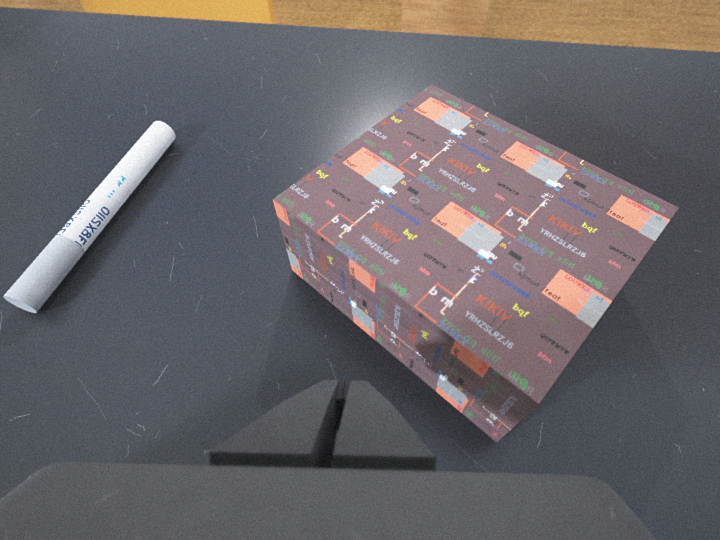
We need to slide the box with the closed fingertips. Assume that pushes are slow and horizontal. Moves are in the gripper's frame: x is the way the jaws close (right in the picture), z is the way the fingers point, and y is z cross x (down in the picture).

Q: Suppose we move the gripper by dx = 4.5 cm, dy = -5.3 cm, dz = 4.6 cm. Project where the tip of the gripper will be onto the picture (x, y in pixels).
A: (453, 240)

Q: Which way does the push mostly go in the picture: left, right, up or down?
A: up

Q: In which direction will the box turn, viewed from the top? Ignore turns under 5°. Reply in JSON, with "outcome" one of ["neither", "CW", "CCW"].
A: {"outcome": "neither"}

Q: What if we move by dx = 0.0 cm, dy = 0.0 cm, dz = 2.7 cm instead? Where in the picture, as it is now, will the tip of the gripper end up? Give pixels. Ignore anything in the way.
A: (349, 369)

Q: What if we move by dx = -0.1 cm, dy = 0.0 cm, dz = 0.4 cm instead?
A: (343, 391)
